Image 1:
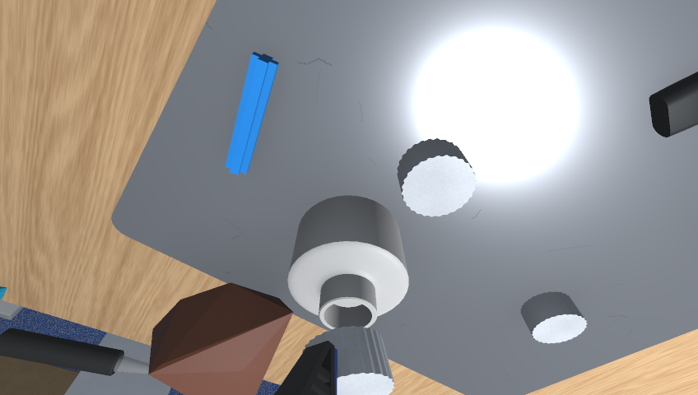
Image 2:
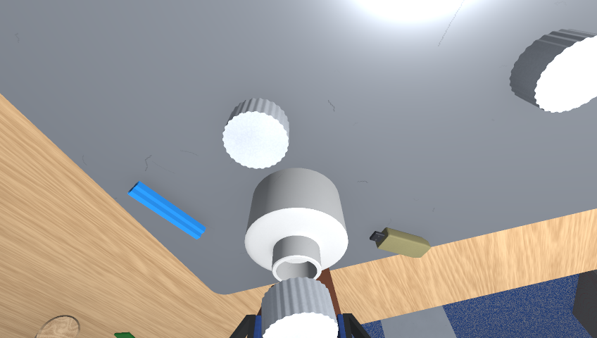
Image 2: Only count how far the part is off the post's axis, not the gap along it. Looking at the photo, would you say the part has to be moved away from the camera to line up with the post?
No

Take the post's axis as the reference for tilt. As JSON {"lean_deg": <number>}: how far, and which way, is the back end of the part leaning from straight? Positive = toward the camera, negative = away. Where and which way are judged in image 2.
{"lean_deg": 8}

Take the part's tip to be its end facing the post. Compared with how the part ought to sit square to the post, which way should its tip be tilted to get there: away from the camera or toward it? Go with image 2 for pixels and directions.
Toward it

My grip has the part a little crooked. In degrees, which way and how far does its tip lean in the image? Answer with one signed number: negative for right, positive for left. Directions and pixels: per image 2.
7°
